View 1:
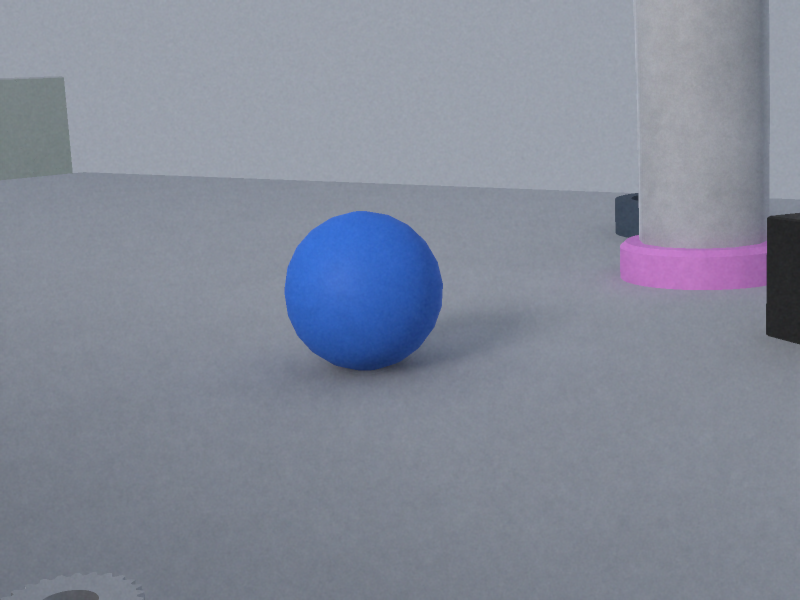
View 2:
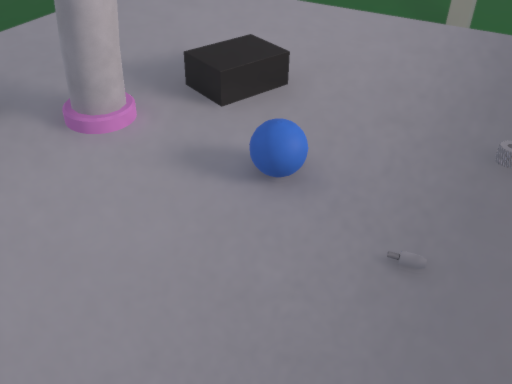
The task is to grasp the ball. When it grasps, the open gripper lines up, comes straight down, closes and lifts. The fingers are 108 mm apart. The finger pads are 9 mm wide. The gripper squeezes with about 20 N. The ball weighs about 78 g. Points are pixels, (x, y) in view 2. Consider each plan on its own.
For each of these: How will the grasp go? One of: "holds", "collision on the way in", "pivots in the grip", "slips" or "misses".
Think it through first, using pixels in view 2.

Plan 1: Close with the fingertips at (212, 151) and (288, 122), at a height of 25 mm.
Way in: clear.
Between the pads: nothing. They close 9 mm to the side of it.
Answer: misses

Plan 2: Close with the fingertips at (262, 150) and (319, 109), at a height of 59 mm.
Way in: clear.
The fingers overlap it by 2 mm from their tips.
They meet a corner or a slope.
That's too steep for friction to hold.
Answer: slips

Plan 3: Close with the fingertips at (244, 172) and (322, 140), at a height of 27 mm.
Way in: clear.
The fingers overlap it by 34 mm from their tips.
Width at the pads: 60 mm
Once gripped, the pads press on it about 20° from head-on.
Weight: about 78 g
Center of mass: (278, 148), 12 mm horizontally from the middle of where it's gripped
The pads can hold that.
Answer: holds
